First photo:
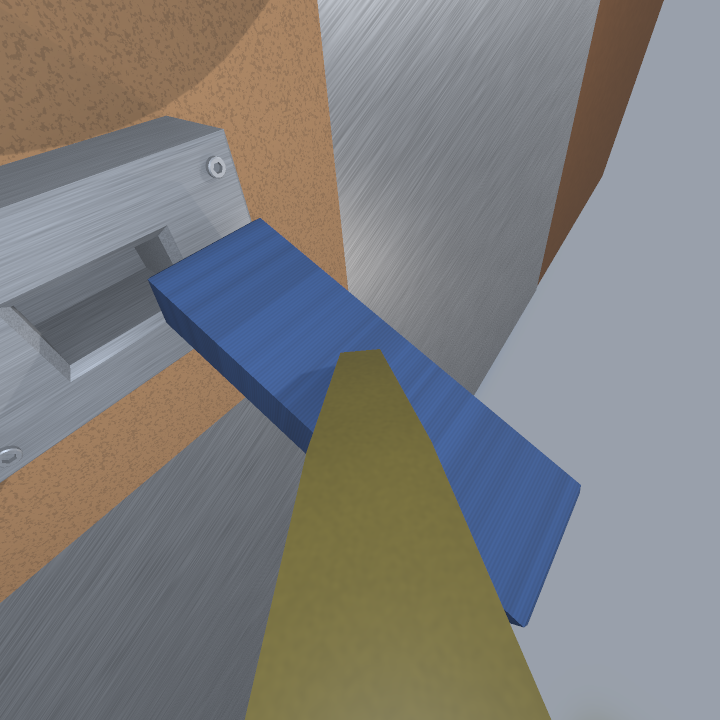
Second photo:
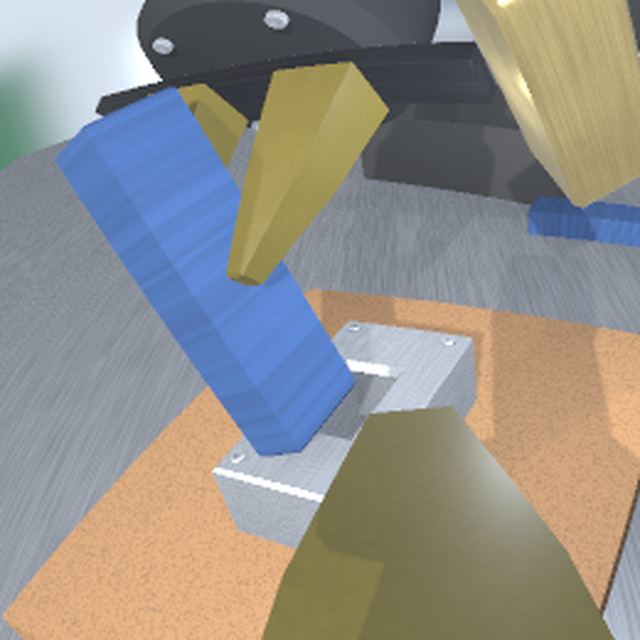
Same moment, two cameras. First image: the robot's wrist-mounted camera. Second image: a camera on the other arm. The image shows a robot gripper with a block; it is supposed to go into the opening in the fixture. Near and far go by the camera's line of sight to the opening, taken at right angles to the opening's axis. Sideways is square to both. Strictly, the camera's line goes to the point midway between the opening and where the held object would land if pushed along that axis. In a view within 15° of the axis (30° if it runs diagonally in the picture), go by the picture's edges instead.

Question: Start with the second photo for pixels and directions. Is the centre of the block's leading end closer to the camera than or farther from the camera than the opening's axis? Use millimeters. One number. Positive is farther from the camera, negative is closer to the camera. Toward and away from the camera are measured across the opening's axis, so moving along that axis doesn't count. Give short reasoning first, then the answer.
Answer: The second photo: tip at (310, 421), opening at (348, 396)
The first photo: tip at (210, 267), opening at (119, 303)
Let g be the gap along the axis, d the offset away from the second photo's camera, and s the offset to the right in the second photo
s ≈ -11.1 mm
In the second photo it looks -3.8 mm out along the axis: 0.81 g + 0.58 d + 0.02 s = -3.8
In the first photo it looks -17.8 mm across the axis (down is positive): 0.92 d + 0.4 s = -17.8
Solving: g = 6.0 mm, d = -14.5 mm
So: -14.5
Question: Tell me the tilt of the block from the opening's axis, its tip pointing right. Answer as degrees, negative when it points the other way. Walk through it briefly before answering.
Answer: Tip at (310, 421)
50 mm back along its center line: (198, 251)
If it were straight, that would be at (260, 236)
The difference has a component of 68.7 px left
At about 4.66 px/mm, that's 68.7 / 4.66 = 14.7 mm
Its tail end leans asin(14.7 / 50) = 17° that way, so its tip points right
So: 17
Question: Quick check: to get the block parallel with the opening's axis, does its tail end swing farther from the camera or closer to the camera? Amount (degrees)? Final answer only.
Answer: 14° closer
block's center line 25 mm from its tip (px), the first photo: (292, 339)
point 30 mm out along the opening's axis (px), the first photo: (204, 368)
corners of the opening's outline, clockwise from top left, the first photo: (14, 311), (163, 238), (193, 297), (74, 369)
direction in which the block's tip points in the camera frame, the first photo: [-0.75, -0.65, 0.14]
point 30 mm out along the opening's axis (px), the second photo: (327, 300)
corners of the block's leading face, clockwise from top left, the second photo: (318, 394), (353, 387), (301, 452), (266, 457)
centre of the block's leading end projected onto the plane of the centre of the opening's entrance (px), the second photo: (316, 439)
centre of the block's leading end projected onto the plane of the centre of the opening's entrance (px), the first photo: (194, 258)
